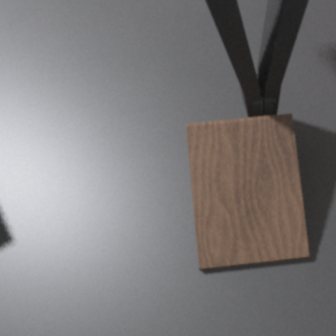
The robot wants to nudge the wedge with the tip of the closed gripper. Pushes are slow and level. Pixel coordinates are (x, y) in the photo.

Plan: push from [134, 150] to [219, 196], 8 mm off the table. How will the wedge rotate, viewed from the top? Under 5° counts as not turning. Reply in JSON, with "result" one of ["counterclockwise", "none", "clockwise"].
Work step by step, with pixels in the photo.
In the photo, it goes mostly right.
The center of mass is at [245, 178].
The push's line passes below the center of mass.
Pushing right, below the center of mass, turns it counterclockwise.
Answer: {"result": "counterclockwise"}
